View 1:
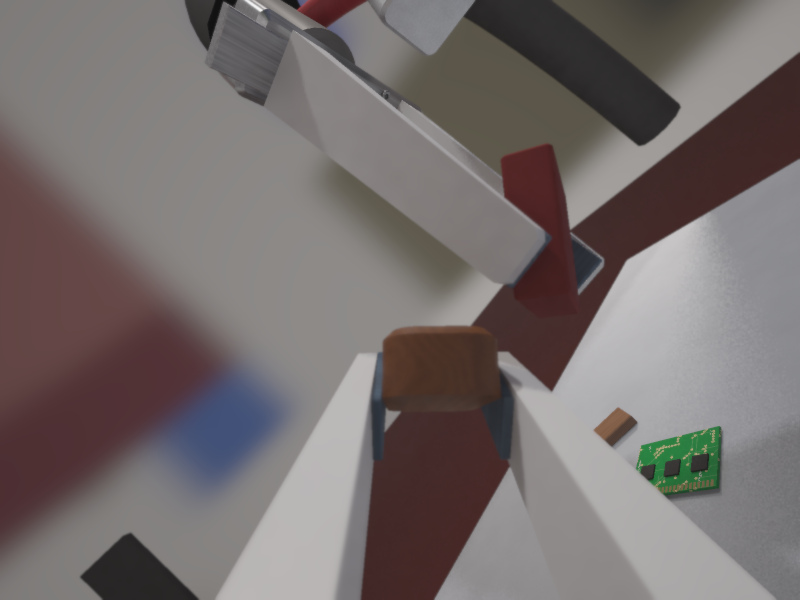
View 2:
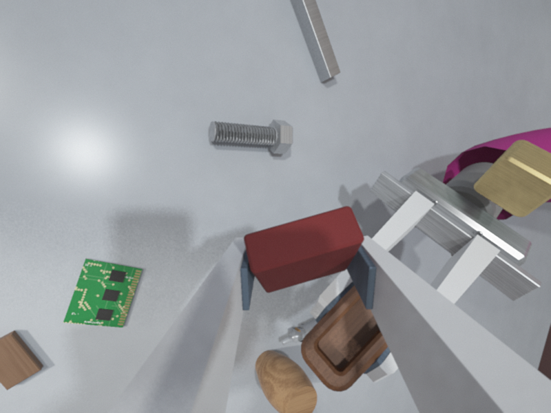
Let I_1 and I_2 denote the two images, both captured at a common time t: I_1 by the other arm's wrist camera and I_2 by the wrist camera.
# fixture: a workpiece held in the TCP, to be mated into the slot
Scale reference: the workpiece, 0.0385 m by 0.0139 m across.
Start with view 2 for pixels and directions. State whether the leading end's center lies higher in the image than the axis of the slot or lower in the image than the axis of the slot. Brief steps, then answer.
Leading end at [302, 267], slot at [358, 327]
Gap along the axis ≈ 11.4 mm
Pushed straight in, it lands at [305, 271]
Its miss has a component of 56.2 px toward the top of the picture
Scale that way ≈ 2.19 px/mm
Offset = 56.2 / 2.19 = 25.7 mm
=> Higher

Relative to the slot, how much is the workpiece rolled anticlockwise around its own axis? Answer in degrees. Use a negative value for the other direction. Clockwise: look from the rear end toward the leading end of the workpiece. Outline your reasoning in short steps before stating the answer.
Across its leading end, its midline runs from [264, 278] to [340, 256]
Matched to the slot, that would run from [272, 295] to [330, 241]
So it's rolled about 27° clockwise
=> -27

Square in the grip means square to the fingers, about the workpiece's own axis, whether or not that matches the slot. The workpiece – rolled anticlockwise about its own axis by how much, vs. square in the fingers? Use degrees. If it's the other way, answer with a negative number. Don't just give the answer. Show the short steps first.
Across its leading end, its midline runs from [264, 278] to [340, 256]
Square in the fingers, that would run from [263, 268] to [342, 266]
So it's rolled about 15° anticlockwise
=> 15

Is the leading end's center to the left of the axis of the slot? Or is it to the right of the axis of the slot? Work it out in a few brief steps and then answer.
Leading end at [302, 267], slot at [358, 327]
Gap along the axis ≈ 11.4 mm
Pushed straight in, it lands at [305, 271]
Its miss has a component of 49.4 px to the left
Scale that way ≈ 2.14 px/mm
Offset = 49.4 / 2.14 = 23.1 mm
=> Left

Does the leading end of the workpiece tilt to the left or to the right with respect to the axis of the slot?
Left

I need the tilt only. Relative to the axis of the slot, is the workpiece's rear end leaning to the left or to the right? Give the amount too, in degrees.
Right, 7 degrees

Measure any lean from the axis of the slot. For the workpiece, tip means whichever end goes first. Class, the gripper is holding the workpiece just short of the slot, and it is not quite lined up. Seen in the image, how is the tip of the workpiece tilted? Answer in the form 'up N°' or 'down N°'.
down 3°

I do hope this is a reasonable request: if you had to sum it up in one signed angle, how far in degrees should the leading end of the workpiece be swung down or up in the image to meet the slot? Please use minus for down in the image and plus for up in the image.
+3°
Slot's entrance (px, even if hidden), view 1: [434, 347]
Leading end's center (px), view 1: [551, 308]
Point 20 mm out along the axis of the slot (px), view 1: [432, 282]
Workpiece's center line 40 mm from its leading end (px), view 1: [536, 181]
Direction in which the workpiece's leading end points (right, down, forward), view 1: [0.05, 0.98, -0.18]
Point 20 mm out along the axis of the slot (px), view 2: [361, 327]
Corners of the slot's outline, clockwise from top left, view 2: [375, 283], [402, 308], [340, 375], [314, 345]
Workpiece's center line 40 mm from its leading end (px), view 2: [302, 238]
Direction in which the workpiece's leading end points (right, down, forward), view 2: [0.08, 0.41, 0.91]
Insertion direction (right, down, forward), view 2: [0.20, 0.36, 0.91]
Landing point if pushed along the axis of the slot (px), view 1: [555, 346]
